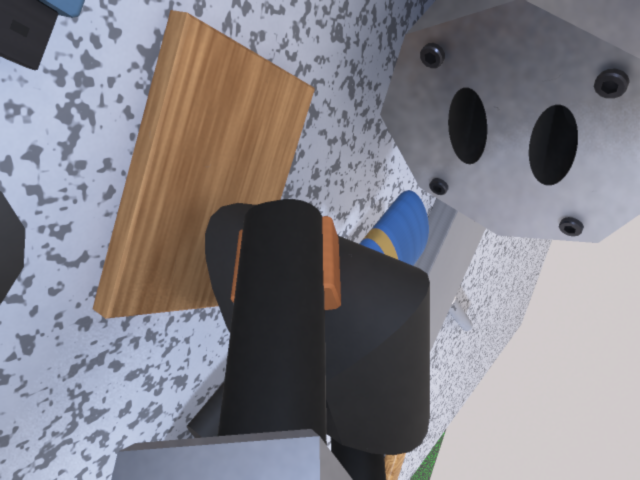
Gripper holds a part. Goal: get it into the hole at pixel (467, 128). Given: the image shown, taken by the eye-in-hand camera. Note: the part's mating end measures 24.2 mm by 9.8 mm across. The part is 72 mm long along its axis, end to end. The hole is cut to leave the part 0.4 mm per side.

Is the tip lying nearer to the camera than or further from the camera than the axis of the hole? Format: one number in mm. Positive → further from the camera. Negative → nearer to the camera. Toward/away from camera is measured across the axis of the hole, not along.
13.7

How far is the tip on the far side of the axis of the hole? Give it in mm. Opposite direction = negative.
13.7

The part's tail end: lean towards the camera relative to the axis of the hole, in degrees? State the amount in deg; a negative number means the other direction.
5

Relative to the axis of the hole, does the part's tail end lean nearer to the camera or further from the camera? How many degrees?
nearer, 5 deg

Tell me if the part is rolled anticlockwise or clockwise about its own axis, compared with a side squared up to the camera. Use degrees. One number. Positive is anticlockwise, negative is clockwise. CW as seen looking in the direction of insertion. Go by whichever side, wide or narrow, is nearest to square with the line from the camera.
26
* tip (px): (412, 223)
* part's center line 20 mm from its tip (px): (372, 276)
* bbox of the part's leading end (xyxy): [396, 190, 428, 252]
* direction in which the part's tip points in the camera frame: [0.58, -0.65, 0.49]
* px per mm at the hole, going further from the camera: 2.9
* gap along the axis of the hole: 24.1 mm
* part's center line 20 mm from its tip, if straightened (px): (373, 281)
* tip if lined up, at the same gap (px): (422, 192)
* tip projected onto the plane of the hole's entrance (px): (453, 162)
